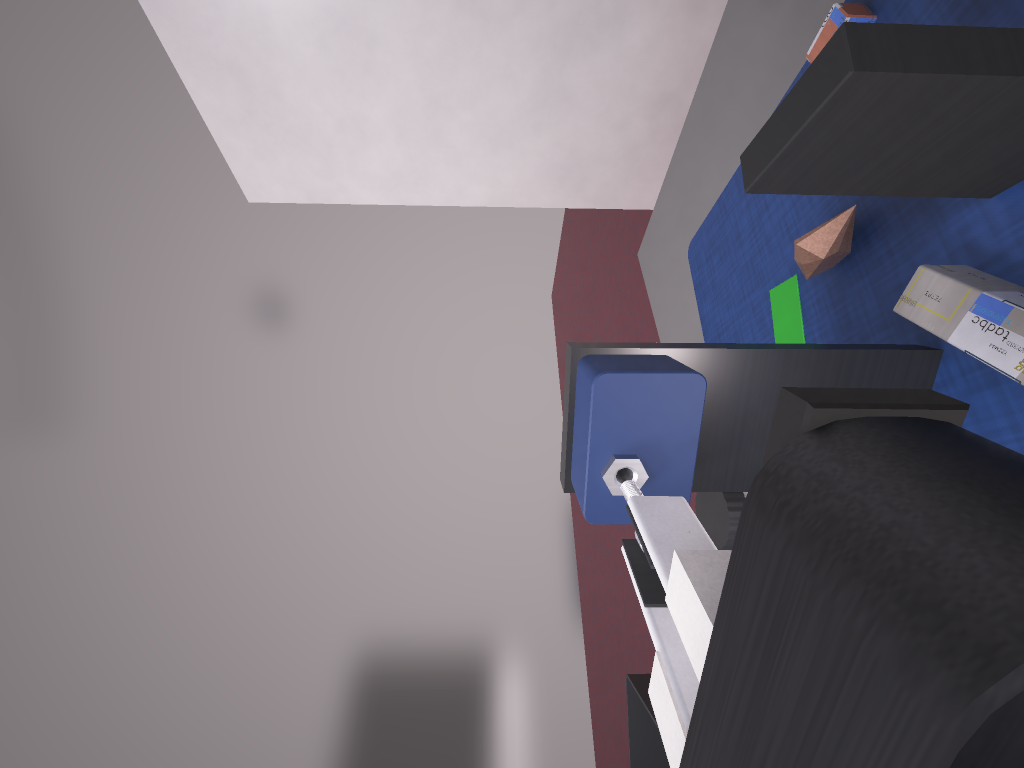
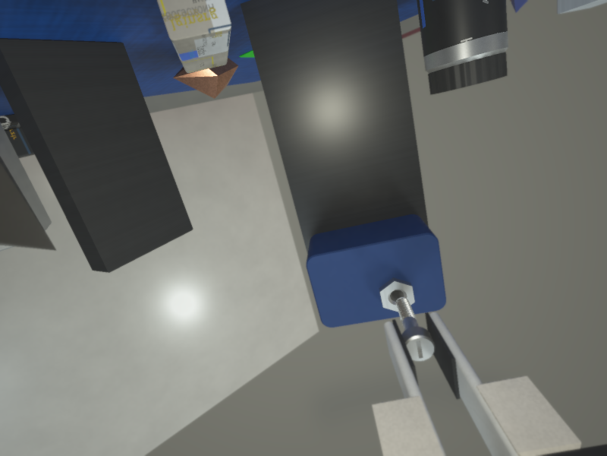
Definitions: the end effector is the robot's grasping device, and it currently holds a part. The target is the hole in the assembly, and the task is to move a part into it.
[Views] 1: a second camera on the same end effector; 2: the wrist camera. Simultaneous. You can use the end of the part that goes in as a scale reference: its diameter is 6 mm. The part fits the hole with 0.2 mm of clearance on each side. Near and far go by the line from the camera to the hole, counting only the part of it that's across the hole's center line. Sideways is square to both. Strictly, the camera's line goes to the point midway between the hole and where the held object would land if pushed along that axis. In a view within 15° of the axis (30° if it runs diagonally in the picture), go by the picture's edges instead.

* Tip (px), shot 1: [628, 487]
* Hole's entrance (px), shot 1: [625, 477]
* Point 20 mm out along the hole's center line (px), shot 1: [644, 508]
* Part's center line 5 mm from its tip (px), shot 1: [632, 494]
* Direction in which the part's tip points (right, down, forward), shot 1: [-0.04, -0.28, 0.96]
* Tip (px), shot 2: [402, 302]
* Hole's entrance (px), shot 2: [397, 297]
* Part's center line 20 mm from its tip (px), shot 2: [412, 330]
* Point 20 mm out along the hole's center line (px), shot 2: [406, 323]
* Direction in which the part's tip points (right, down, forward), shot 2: [0.08, -0.33, 0.94]
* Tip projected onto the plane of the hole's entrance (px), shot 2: [400, 297]
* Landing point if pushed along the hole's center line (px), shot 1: [624, 480]
